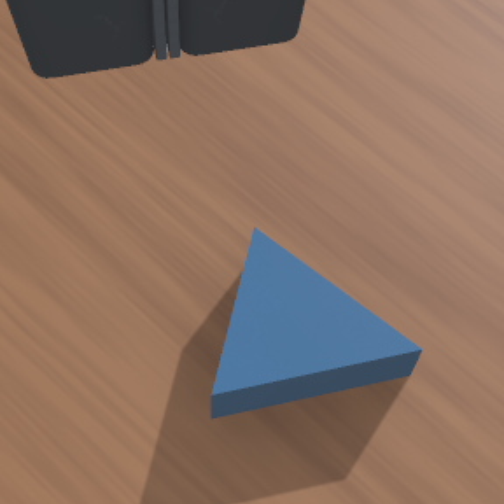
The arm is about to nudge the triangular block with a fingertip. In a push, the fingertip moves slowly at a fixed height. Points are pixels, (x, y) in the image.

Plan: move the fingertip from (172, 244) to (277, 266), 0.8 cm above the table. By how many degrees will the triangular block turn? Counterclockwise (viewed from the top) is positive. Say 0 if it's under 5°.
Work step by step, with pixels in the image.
In the image, it goes mostly right.
The center of mass is at (293, 335).
The push's line passes above the center of mass.
Pushing right, above the center of mass, turns it clockwise.
Answer: -36
